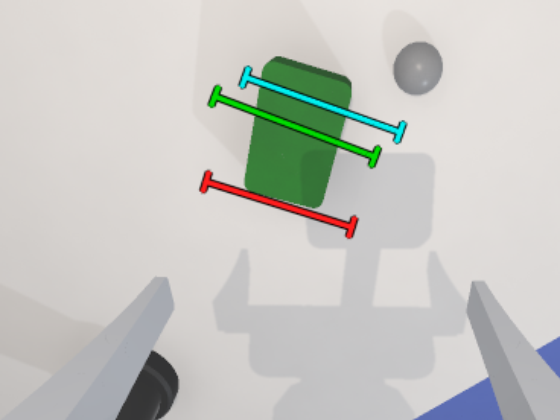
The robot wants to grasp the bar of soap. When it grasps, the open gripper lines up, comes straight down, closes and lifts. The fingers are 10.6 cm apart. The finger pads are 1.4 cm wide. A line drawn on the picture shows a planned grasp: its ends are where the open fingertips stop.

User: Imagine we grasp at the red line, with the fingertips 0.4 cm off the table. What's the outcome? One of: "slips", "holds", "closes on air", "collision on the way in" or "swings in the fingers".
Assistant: closes on air
